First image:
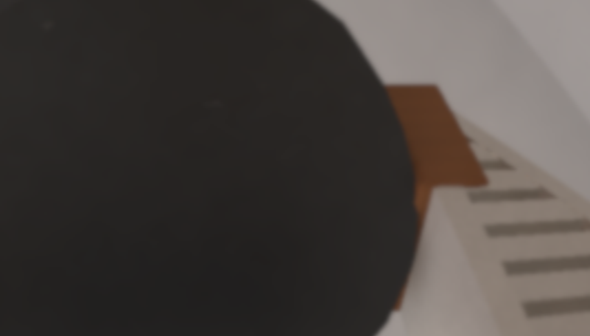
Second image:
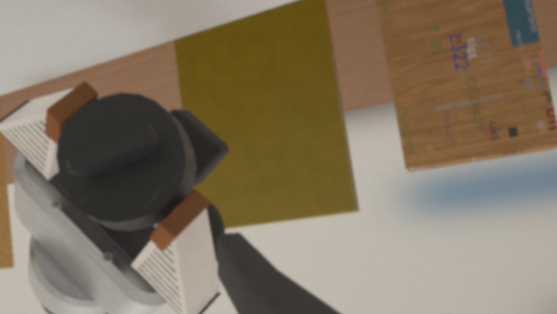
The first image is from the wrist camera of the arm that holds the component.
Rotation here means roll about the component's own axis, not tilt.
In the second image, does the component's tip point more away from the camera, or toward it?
Toward

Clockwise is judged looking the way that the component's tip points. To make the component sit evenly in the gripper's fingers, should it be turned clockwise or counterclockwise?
Clockwise
